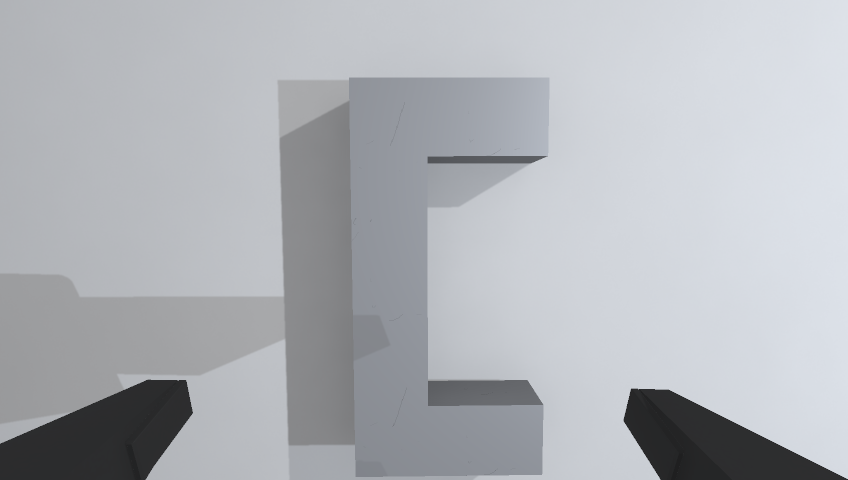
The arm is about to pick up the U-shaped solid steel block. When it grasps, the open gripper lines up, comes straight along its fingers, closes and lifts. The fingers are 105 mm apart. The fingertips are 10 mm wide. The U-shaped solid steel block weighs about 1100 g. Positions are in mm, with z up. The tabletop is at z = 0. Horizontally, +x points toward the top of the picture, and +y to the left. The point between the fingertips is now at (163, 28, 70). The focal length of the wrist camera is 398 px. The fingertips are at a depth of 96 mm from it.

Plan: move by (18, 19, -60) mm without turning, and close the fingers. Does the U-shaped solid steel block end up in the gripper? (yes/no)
yes

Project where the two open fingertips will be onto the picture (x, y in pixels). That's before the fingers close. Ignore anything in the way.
(228, 279) and (499, 285)

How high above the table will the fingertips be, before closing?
10 mm
